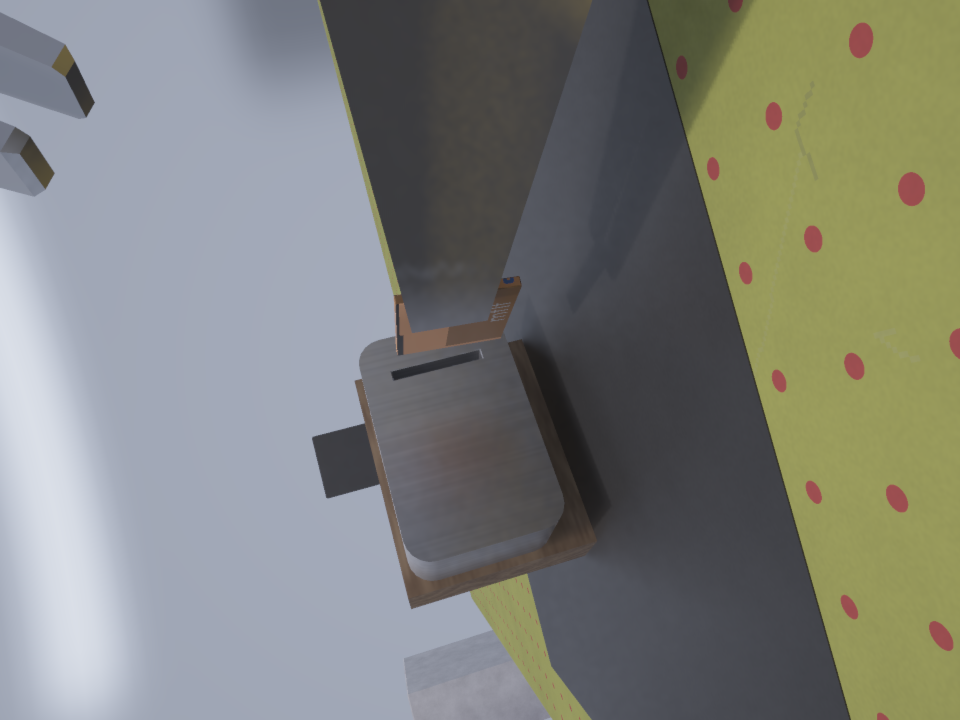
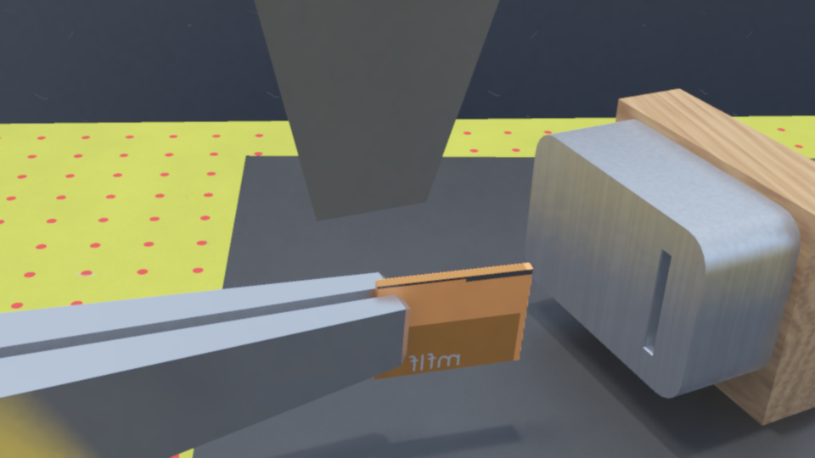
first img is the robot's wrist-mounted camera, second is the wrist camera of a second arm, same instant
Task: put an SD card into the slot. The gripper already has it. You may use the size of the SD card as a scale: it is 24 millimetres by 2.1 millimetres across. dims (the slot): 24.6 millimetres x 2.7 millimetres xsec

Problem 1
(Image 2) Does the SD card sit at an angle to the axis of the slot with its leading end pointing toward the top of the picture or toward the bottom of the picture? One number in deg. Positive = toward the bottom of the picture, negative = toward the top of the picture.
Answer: +7

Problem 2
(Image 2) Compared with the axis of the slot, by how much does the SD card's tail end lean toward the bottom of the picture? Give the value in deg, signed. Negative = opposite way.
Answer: -7

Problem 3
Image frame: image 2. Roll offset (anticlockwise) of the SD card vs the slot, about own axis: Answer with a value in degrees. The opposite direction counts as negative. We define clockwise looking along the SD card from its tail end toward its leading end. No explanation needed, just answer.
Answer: -4

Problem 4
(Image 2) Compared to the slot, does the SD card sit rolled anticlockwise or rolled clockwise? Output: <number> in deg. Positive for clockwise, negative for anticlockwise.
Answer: +4

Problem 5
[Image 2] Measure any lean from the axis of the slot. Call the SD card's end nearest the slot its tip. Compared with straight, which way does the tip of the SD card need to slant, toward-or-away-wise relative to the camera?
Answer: Away from the camera

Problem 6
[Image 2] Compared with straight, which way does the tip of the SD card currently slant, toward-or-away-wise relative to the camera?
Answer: Toward the camera

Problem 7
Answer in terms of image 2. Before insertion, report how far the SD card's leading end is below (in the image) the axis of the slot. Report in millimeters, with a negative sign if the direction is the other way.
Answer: -5

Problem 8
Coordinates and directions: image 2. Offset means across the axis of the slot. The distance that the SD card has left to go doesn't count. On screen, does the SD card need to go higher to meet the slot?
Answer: No

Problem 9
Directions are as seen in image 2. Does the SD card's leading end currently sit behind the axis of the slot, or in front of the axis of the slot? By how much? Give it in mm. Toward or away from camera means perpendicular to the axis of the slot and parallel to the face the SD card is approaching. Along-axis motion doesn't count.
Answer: behind, 7 mm
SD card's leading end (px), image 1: (448, 342)
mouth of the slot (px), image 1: (437, 364)
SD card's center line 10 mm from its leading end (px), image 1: (451, 328)
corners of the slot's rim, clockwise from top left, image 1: (391, 371), (479, 349), (482, 357), (393, 379)
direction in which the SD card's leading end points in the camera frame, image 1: [-0.10, 0.28, 0.95]
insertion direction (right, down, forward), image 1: [-0.04, 0.46, 0.89]
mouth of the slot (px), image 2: (656, 303)
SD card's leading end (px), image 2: (524, 312)
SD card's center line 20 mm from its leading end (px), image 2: (431, 324)
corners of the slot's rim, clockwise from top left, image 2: (662, 250), (670, 256), (651, 354), (644, 347)
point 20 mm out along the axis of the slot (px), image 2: (578, 324)
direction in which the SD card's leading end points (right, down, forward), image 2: [0.97, -0.10, 0.24]
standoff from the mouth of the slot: 27 mm
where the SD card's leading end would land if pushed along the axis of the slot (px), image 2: (631, 284)
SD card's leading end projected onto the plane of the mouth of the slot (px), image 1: (448, 392)

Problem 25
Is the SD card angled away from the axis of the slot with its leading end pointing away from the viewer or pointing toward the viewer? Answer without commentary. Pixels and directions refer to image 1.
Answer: away

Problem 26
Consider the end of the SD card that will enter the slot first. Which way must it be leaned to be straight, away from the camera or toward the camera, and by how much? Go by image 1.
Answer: Toward the camera, 11°
